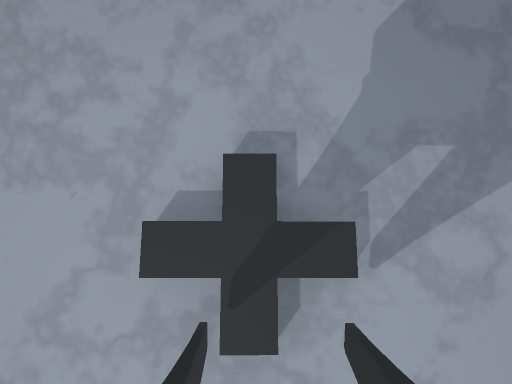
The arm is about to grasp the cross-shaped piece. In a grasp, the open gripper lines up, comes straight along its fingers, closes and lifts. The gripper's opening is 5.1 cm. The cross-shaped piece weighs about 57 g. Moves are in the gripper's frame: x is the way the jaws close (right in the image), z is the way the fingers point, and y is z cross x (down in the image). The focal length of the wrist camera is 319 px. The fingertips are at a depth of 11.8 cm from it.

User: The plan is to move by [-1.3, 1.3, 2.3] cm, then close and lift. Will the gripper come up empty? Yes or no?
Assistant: No

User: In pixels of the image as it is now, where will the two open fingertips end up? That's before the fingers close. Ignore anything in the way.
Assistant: [184, 335] and [298, 335]

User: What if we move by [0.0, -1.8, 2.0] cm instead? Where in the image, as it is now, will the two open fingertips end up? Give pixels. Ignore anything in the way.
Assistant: [213, 269] and [332, 270]
